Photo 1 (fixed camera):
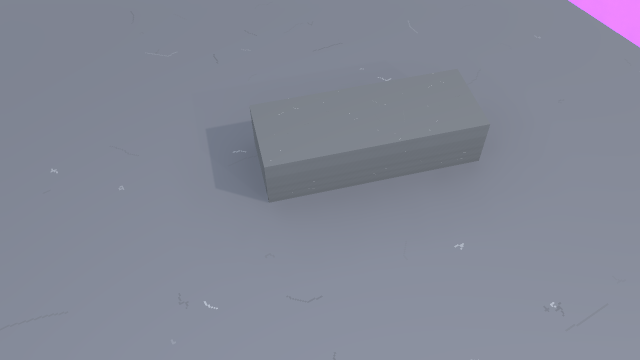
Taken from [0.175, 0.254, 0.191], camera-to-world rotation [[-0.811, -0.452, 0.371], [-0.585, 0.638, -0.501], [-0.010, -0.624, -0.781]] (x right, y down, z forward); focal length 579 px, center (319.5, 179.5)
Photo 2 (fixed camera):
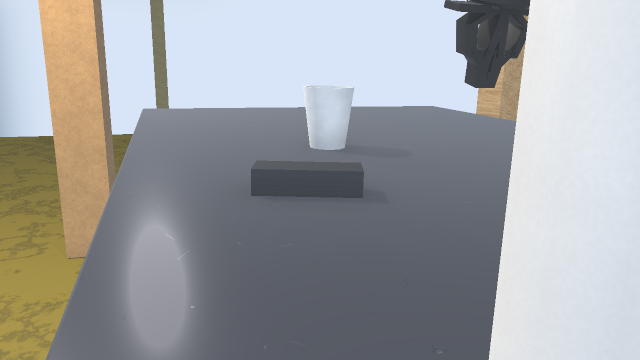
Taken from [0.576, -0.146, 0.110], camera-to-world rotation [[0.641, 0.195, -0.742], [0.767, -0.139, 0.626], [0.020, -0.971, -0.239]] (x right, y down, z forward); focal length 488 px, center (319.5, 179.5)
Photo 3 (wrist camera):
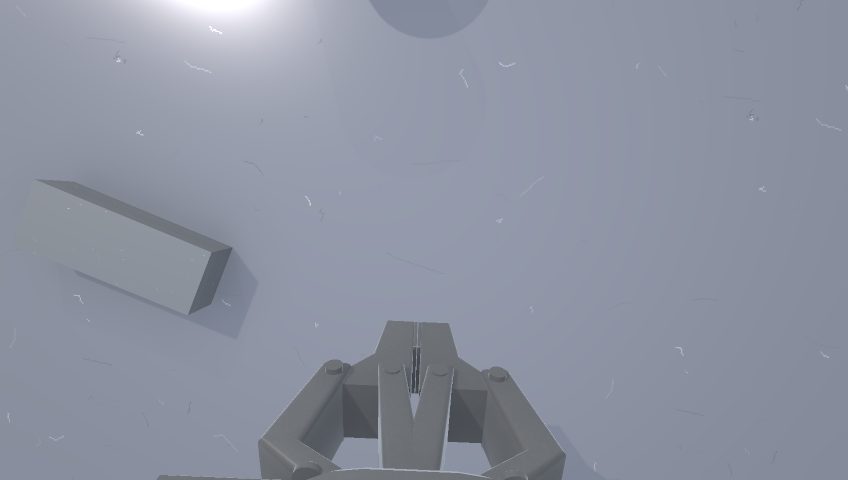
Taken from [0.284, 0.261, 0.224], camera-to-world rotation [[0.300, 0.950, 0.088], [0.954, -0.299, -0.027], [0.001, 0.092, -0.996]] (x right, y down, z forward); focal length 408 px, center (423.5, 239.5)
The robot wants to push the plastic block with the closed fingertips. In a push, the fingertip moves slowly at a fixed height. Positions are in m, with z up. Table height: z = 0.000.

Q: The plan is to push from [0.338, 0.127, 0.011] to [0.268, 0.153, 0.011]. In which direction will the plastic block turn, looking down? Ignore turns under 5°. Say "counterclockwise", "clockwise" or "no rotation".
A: counterclockwise
